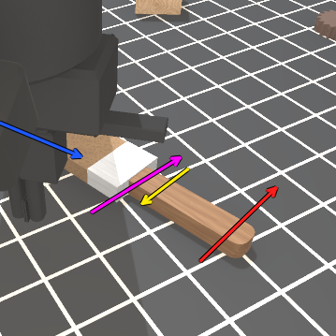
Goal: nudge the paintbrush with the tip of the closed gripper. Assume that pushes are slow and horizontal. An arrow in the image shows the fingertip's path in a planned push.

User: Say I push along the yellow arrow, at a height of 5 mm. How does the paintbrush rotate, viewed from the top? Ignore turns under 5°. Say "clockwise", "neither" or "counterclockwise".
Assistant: clockwise
